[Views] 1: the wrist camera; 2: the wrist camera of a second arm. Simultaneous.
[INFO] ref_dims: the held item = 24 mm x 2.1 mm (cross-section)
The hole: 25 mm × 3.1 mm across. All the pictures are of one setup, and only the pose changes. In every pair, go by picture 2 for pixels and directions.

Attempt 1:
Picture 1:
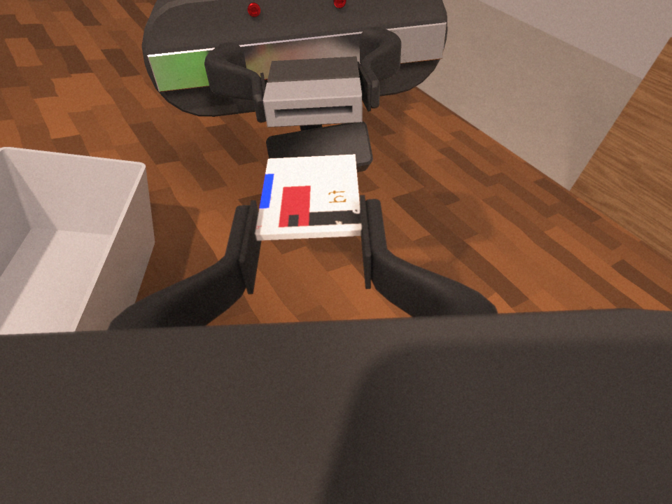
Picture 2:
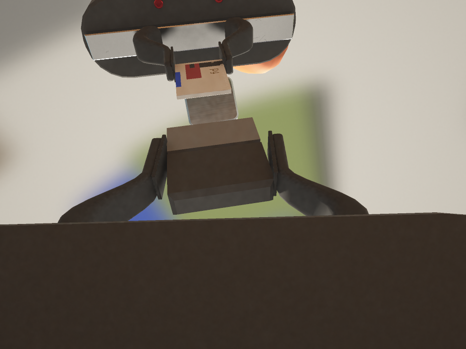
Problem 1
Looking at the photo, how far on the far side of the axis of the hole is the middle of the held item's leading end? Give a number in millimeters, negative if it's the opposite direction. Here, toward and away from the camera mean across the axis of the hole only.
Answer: 0
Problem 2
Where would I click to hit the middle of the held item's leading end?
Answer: (204, 94)
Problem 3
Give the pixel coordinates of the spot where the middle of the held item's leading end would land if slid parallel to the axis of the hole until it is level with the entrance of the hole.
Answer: (211, 131)

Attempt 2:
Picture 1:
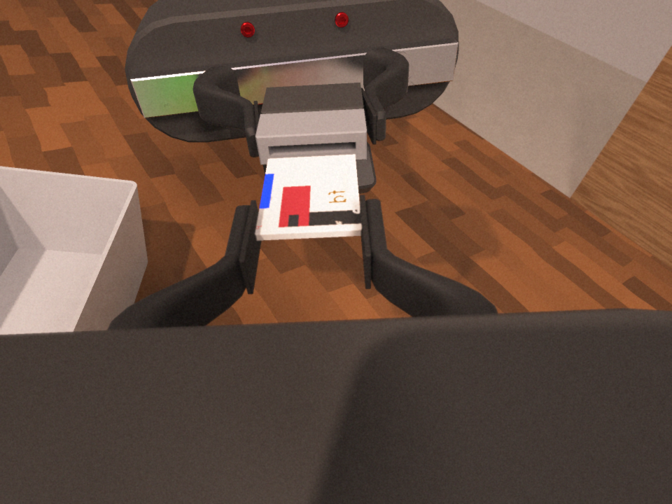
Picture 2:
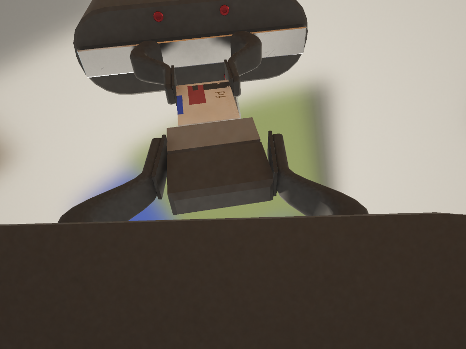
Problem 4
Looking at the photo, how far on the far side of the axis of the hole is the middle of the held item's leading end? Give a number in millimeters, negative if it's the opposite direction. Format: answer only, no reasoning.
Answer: 0
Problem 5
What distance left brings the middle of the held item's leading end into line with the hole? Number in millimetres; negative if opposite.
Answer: 0
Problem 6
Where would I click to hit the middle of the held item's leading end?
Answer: (209, 123)
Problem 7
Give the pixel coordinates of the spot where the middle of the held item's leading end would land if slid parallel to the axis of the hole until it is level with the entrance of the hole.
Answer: (211, 132)

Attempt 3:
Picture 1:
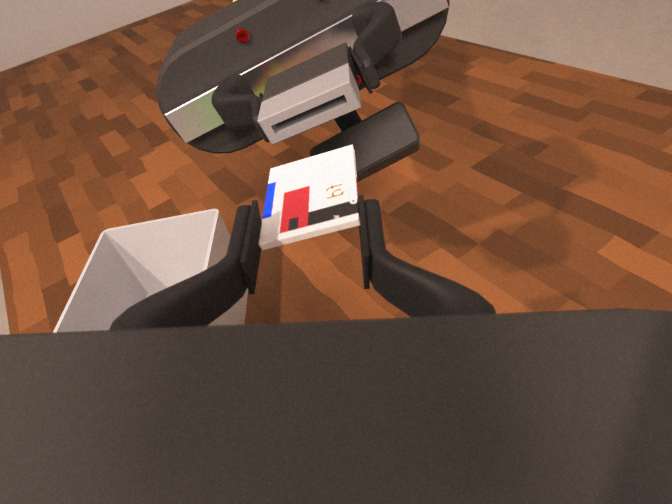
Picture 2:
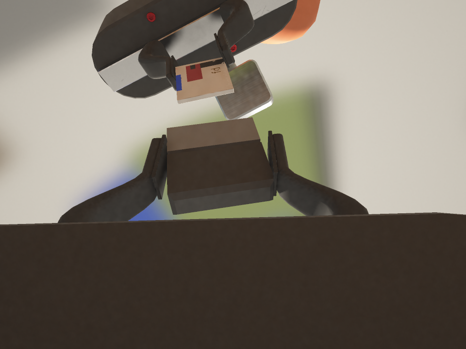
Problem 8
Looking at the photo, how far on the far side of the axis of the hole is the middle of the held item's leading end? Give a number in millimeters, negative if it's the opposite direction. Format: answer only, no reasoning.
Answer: -3
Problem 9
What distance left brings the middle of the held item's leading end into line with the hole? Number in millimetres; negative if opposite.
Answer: 1
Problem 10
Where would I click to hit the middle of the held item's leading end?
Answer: (205, 96)
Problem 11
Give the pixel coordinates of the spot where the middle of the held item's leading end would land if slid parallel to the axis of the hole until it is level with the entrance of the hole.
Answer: (211, 126)

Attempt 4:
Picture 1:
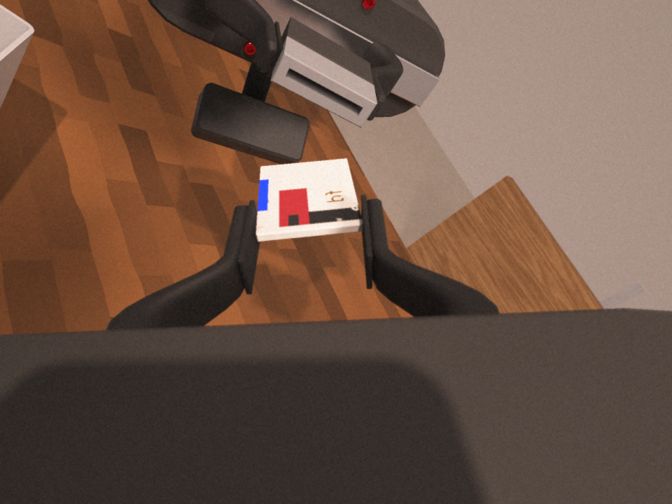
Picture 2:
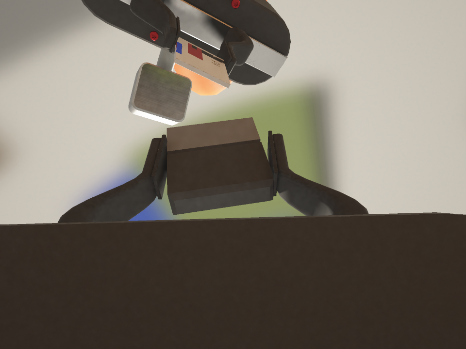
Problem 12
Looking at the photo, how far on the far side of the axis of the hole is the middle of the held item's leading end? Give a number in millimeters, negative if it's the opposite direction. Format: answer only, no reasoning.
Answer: -13
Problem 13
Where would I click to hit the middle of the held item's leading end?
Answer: (203, 73)
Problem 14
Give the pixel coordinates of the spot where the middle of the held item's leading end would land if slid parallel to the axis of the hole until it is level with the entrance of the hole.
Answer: (208, 102)
